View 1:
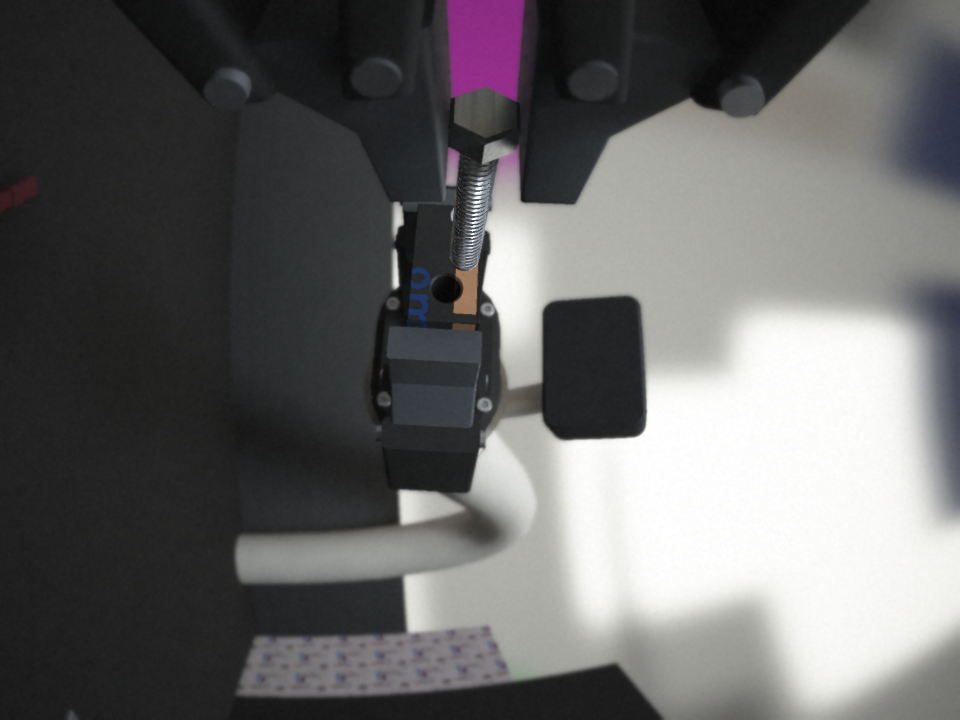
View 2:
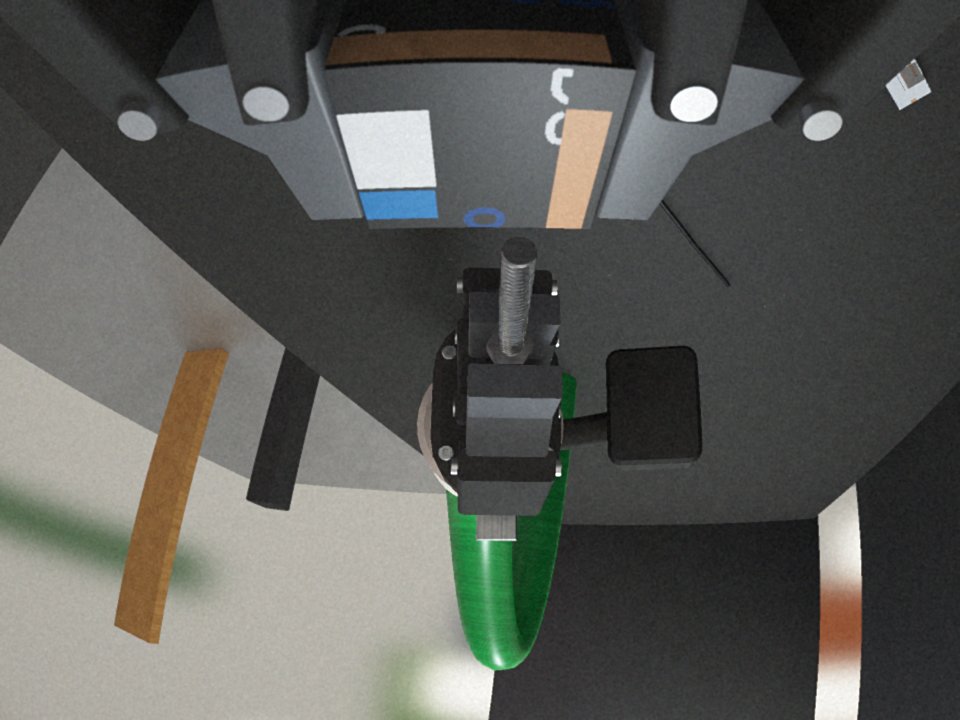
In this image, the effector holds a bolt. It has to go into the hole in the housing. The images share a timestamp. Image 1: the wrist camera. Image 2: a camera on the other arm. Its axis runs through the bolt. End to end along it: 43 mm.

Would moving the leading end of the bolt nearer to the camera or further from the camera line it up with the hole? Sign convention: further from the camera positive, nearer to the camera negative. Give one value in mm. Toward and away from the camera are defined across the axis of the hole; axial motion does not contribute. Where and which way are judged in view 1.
-0.8
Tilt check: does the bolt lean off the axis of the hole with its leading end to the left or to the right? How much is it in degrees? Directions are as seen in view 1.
0°
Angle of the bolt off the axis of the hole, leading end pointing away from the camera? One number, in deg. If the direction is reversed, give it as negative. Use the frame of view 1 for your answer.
1
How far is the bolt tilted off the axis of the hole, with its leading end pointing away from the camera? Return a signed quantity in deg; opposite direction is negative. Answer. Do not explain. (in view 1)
1
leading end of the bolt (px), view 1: [464, 258]
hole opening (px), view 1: [446, 288]
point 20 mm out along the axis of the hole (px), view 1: [449, 242]
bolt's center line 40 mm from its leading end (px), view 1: [483, 124]
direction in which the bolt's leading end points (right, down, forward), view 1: [-0.09, 0.29, 0.95]
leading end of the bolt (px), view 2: [519, 251]
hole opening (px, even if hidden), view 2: [528, 185]
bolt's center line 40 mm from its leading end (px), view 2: [510, 347]
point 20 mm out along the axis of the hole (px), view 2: [520, 257]
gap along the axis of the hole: 12.8 mm
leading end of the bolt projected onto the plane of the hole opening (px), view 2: [524, 202]
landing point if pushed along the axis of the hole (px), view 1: [460, 286]
